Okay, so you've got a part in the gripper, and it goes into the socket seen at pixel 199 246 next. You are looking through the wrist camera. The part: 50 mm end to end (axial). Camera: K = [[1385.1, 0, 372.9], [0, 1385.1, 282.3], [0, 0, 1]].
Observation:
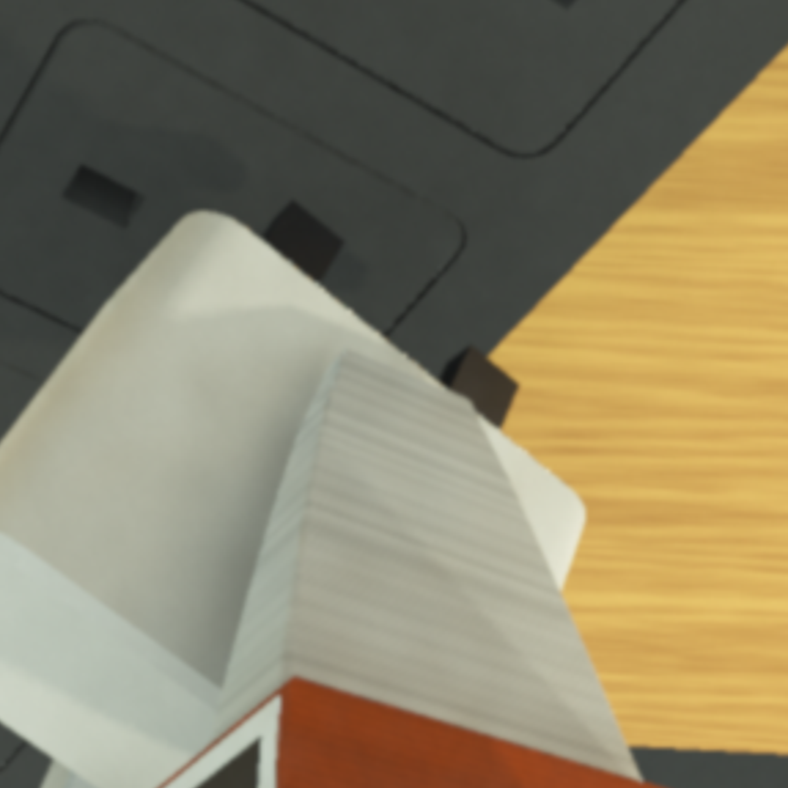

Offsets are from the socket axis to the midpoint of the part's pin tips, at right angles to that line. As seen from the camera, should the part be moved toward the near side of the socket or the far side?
far
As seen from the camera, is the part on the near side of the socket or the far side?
near
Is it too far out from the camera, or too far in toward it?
Too far in toward the camera, 4.9 mm.
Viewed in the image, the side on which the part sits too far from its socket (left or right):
Right
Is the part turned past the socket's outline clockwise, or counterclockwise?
clockwise
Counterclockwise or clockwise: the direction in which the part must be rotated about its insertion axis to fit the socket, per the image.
counterclockwise
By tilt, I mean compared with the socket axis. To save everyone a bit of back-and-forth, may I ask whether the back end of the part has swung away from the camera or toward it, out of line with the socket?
Away
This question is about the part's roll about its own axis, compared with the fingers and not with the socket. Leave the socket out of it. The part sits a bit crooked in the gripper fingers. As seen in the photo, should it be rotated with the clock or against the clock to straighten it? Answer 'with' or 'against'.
against
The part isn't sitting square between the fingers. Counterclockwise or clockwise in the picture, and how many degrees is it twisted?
Clockwise, 3°
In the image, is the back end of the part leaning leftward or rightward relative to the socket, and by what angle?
Leftward, 18°
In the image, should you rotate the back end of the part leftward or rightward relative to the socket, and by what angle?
Rightward, 18°
